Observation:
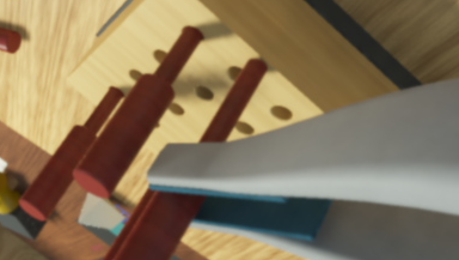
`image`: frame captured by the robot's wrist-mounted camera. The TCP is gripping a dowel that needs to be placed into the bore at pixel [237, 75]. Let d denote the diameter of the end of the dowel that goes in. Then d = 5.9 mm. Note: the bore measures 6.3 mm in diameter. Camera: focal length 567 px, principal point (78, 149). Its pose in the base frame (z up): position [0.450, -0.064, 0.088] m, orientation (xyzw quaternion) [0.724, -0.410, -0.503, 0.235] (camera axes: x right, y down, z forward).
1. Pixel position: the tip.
(257, 66)
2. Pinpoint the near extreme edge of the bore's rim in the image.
(241, 68)
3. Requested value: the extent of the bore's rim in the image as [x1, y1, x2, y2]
[227, 66, 248, 83]
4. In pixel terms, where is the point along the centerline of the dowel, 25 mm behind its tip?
(215, 136)
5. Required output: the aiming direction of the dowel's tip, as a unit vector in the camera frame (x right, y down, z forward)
[0.54, -0.76, 0.38]
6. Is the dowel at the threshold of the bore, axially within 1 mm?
yes
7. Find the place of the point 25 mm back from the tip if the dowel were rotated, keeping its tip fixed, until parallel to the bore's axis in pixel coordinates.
(215, 135)
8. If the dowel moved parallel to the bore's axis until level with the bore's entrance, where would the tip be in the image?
(257, 65)
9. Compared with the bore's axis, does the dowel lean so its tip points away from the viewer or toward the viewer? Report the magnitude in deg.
0 deg
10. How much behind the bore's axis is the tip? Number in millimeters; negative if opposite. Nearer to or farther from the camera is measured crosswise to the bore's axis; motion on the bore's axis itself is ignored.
-8
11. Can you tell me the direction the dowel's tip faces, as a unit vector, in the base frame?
[0.01, 0.00, -1.00]
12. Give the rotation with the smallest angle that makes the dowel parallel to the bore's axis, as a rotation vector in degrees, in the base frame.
[0, 0, 0]
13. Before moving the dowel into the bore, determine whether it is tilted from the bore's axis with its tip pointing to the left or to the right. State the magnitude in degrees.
0 deg
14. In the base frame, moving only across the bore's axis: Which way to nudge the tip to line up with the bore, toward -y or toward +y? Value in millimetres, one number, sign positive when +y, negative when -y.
2
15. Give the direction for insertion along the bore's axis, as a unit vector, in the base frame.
[0.00, 0.00, -1.00]
